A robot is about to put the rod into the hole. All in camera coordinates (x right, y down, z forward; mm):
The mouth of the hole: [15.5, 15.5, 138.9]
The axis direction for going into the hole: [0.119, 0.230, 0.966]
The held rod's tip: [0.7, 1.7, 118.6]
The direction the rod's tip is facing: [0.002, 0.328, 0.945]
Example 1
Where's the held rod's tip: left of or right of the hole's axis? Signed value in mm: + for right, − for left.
-12
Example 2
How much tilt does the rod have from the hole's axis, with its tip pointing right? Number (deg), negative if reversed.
-7
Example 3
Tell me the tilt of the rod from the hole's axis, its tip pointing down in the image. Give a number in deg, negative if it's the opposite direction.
6
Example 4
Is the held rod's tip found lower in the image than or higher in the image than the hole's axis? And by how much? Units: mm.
9 mm higher
